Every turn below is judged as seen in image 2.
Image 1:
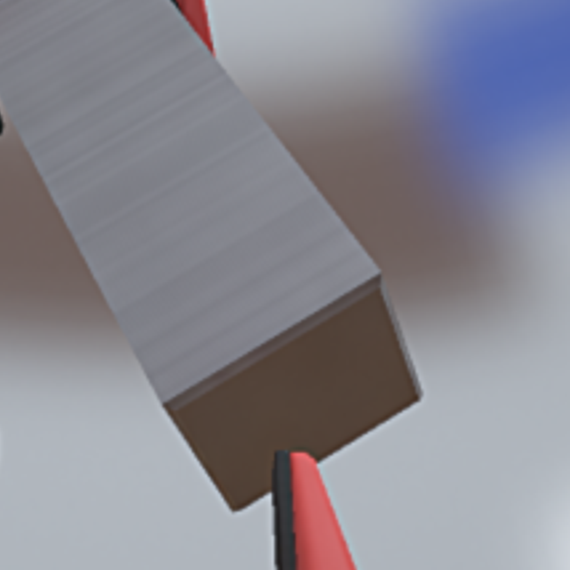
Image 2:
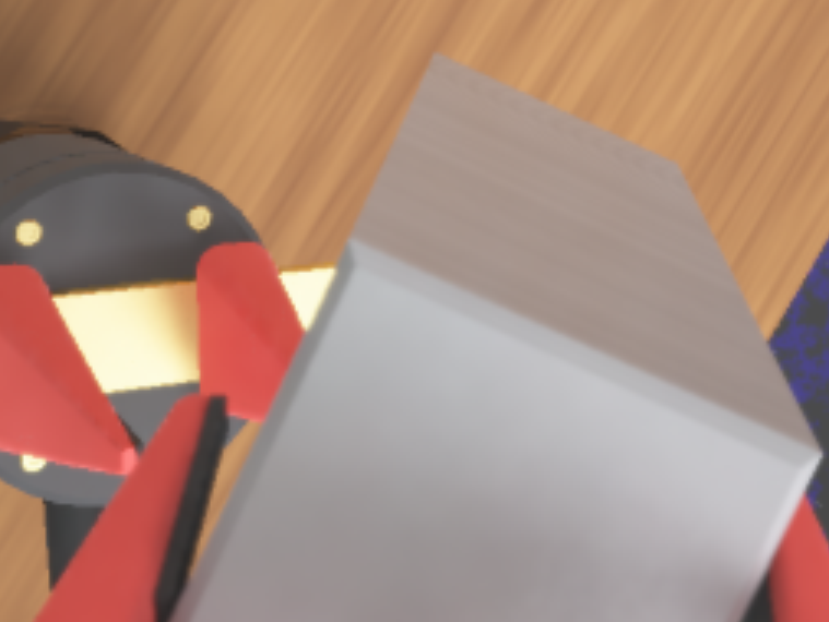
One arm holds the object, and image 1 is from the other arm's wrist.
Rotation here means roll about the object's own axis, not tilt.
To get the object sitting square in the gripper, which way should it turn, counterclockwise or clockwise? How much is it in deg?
20° counterclockwise
